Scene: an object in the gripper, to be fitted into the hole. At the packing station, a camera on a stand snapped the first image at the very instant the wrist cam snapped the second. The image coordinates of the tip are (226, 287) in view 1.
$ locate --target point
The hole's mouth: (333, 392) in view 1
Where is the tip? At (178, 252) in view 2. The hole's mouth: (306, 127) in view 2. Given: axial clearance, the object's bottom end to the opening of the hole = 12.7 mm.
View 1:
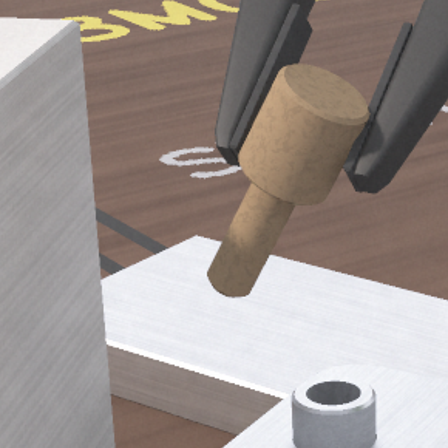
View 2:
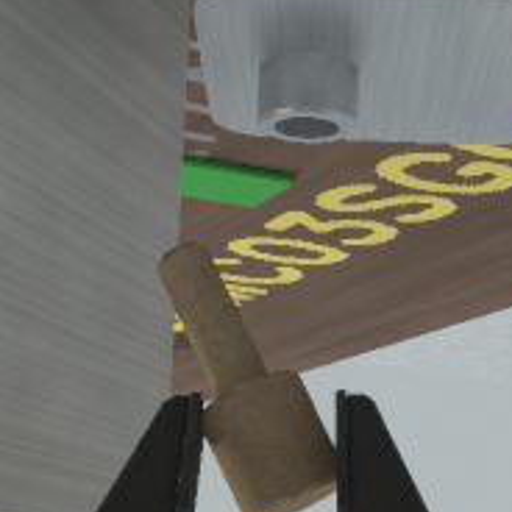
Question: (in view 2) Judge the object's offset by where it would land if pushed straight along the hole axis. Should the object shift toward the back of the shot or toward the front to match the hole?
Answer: Toward the front
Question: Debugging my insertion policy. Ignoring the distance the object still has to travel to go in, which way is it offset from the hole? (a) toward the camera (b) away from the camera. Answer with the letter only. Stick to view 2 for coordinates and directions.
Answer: b
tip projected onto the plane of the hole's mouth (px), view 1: (231, 382)
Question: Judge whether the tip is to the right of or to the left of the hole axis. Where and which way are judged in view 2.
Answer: left
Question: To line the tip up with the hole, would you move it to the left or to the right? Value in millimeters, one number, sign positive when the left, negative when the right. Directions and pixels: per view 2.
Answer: -12.5
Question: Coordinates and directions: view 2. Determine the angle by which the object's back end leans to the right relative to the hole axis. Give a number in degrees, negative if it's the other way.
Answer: 27
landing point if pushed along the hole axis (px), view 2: (184, 132)
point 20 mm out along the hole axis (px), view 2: (299, 320)
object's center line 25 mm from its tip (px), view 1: (311, 119)
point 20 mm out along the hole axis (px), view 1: (329, 239)
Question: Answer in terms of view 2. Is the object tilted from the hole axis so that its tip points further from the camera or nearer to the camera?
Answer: further
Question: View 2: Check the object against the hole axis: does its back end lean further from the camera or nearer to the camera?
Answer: nearer
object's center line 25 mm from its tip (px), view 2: (282, 468)
